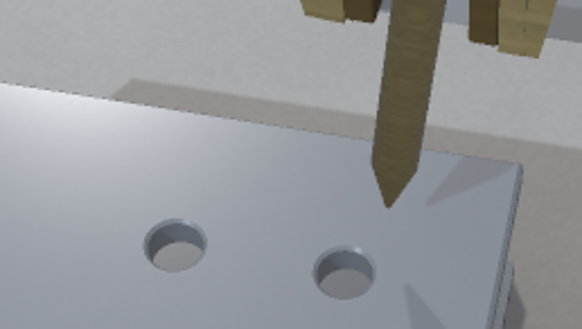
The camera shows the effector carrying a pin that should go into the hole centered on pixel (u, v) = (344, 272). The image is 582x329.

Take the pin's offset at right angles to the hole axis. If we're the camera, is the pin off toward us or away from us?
away from us
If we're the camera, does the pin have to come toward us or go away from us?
toward us
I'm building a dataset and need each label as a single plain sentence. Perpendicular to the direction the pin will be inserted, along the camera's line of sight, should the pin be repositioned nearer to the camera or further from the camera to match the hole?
It should be repositioned nearer to the camera.
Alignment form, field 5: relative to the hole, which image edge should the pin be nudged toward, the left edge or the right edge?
Left edge
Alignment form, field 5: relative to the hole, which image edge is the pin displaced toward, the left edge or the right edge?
Right edge
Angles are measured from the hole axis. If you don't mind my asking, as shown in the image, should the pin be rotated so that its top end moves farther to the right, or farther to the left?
Its top end should move 6° farther to the left.
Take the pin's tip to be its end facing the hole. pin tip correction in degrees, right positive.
6
